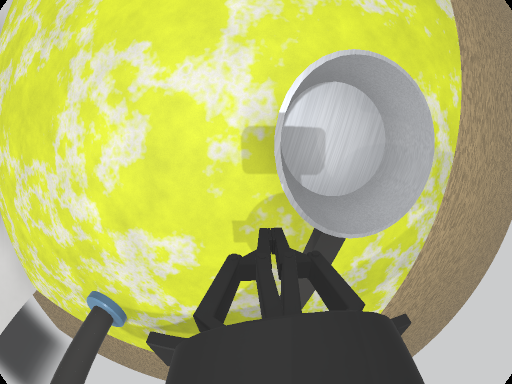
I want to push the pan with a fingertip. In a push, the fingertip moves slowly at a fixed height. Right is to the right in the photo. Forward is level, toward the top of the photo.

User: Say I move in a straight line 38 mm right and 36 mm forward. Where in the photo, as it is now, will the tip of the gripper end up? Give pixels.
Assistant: [328, 187]

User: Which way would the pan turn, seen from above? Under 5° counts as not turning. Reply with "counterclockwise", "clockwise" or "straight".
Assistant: straight
